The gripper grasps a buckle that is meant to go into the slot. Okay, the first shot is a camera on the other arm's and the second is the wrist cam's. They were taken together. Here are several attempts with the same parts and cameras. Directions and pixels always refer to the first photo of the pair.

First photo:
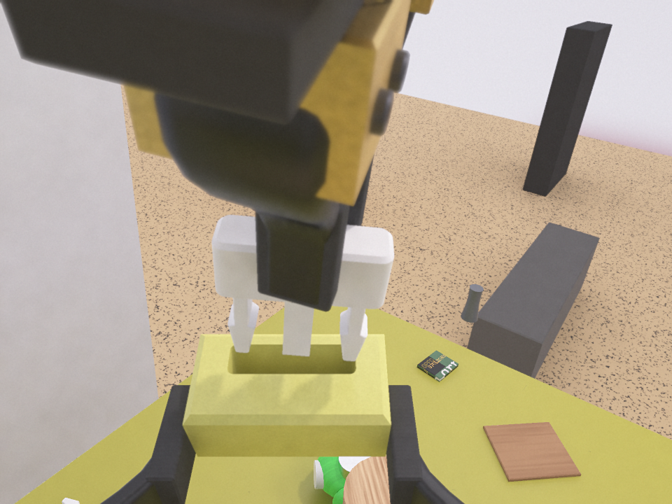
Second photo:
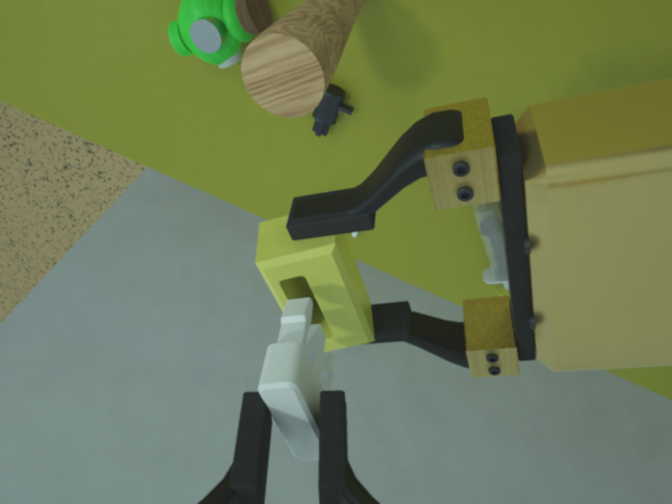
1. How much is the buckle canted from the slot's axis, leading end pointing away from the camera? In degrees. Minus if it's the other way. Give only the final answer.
-5

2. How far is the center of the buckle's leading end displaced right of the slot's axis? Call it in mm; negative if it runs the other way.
1.5

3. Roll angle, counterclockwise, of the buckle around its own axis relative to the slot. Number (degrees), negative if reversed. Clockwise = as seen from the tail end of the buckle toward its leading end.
-2

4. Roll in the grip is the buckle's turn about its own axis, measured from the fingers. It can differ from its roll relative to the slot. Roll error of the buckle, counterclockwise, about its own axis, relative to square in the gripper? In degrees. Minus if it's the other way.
14

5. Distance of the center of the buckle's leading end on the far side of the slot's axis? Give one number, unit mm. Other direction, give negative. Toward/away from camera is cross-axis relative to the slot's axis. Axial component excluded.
-2.2
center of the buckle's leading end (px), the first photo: (297, 343)
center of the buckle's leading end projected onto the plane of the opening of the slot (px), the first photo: (299, 365)

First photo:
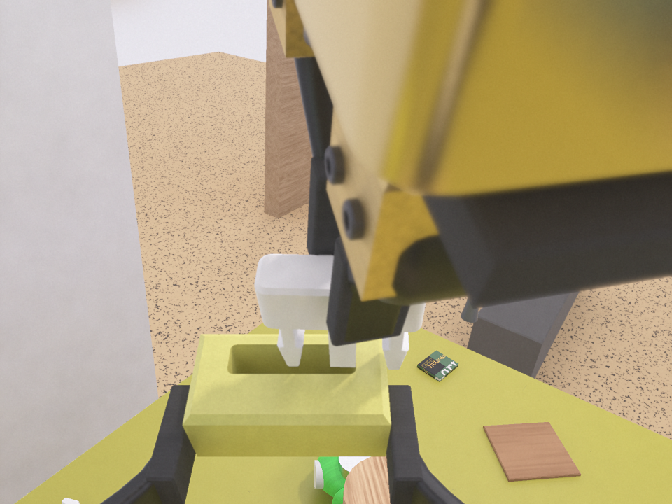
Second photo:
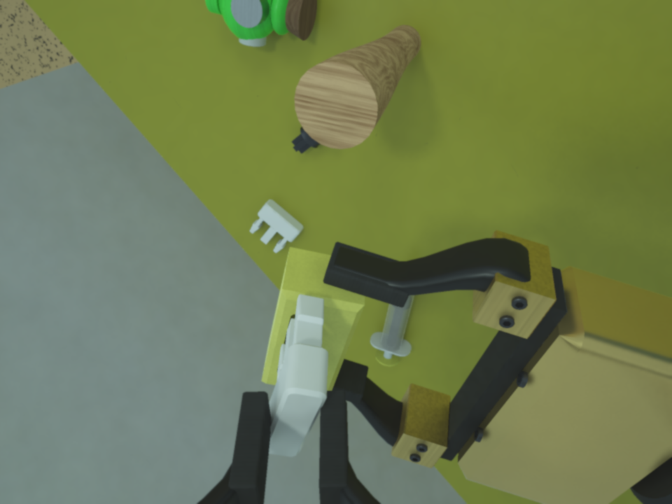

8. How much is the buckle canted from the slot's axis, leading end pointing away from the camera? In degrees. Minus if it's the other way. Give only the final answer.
2

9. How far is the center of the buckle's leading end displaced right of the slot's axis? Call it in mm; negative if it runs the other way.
12.9

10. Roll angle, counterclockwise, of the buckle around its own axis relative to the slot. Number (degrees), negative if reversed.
-3

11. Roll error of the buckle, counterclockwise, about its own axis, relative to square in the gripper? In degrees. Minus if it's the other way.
-16
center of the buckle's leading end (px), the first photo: (343, 354)
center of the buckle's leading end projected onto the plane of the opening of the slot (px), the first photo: (343, 357)
